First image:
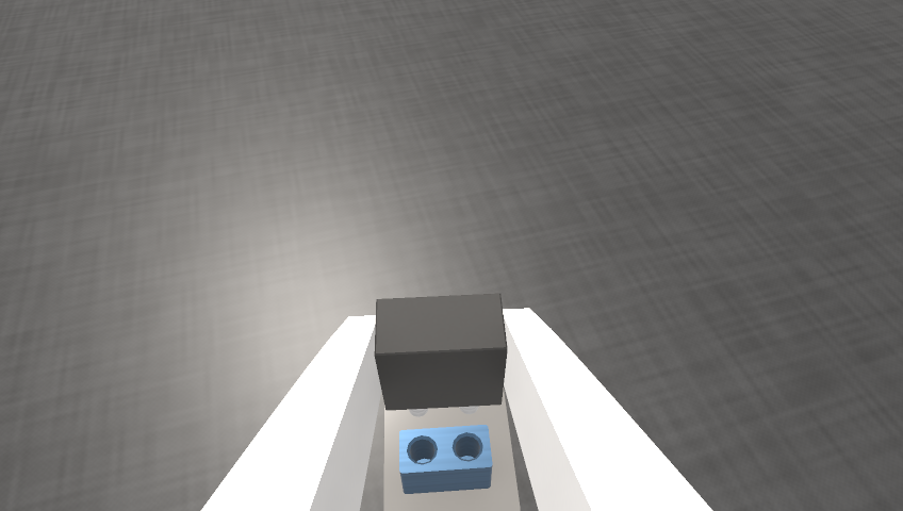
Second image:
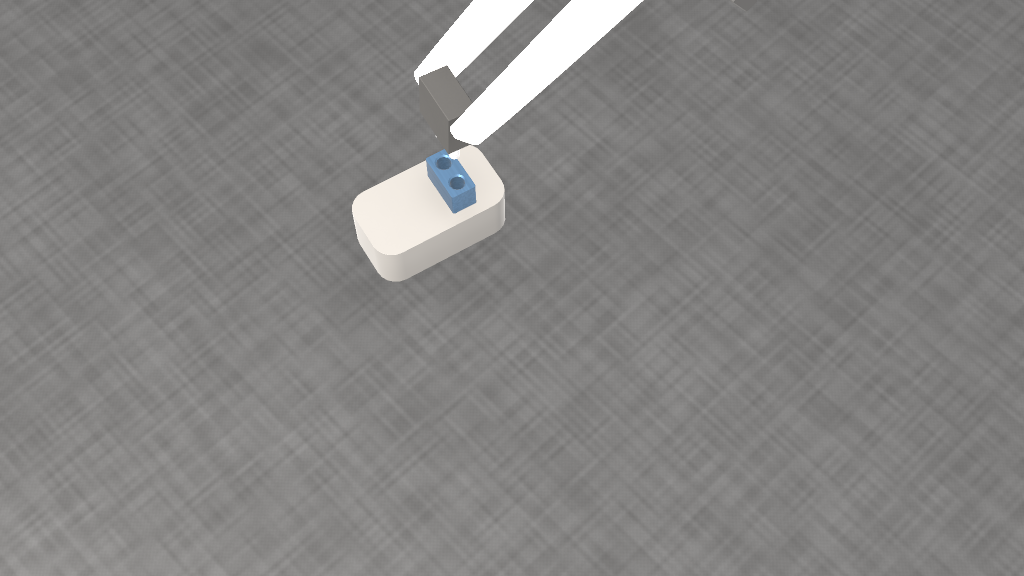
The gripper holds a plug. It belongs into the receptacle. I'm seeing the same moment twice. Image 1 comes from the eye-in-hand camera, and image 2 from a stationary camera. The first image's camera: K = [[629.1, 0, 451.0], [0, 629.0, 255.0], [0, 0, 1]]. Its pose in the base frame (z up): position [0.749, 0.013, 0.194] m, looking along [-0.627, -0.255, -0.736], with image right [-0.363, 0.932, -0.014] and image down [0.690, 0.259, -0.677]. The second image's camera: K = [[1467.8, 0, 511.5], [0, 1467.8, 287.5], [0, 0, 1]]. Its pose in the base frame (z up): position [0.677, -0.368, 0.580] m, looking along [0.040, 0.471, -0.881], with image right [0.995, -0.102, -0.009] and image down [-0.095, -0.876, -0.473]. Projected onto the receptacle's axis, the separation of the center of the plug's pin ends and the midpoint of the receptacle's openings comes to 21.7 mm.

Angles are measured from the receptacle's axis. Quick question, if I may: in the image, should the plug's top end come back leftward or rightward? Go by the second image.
It should come back 3.0° leftward.
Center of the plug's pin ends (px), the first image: x=443, y=406
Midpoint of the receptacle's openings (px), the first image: x=444, y=448
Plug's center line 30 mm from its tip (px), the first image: x=440, y=339
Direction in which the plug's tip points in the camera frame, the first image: [0.01, 0.63, 0.77]
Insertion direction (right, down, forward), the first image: [0.01, 0.68, 0.74]
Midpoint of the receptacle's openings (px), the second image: x=450, y=172
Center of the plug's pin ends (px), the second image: x=447, y=144
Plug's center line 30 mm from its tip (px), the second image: x=447, y=101
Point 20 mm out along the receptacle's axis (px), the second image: x=448, y=146
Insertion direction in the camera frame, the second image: [0.01, 0.47, 0.88]
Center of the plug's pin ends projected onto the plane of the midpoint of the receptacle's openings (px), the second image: x=449, y=172
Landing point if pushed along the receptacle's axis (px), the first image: x=445, y=447
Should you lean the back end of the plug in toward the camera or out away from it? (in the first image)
away
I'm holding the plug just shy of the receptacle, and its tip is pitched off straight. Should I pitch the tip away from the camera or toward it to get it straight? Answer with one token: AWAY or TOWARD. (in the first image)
TOWARD
